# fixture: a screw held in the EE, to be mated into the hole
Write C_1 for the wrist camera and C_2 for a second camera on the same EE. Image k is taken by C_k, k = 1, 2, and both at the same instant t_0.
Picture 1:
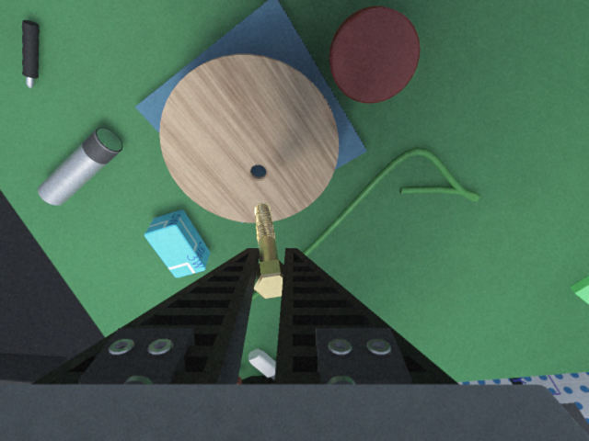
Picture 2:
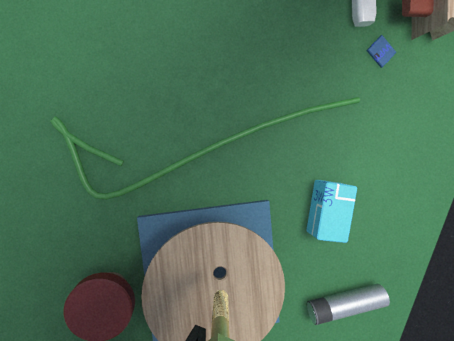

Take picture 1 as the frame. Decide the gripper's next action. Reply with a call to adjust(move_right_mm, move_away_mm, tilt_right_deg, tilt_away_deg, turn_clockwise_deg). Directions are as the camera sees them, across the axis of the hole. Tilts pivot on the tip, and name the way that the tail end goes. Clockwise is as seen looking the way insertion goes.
adjust(-5.2, -0.8, -8, 1, 0)
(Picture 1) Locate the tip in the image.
(262, 209)
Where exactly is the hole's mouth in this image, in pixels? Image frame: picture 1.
(258, 172)
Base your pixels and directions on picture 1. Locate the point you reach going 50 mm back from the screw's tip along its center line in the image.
(271, 280)
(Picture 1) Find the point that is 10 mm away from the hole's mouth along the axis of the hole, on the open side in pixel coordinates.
(256, 181)
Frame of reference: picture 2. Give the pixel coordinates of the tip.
(220, 296)
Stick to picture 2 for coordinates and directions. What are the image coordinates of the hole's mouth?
(220, 273)
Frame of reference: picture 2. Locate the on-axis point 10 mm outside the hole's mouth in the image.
(221, 280)
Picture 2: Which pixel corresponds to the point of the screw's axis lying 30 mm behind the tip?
(220, 328)
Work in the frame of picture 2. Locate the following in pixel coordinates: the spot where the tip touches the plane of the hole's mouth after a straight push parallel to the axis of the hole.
(214, 268)
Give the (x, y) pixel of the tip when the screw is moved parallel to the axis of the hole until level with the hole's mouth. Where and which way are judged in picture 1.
(267, 175)
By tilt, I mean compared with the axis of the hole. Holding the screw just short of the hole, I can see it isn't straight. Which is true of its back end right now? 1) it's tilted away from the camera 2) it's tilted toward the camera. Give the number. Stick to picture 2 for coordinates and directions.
2
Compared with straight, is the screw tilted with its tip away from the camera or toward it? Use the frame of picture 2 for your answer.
It's tilted with its tip away from the camera.
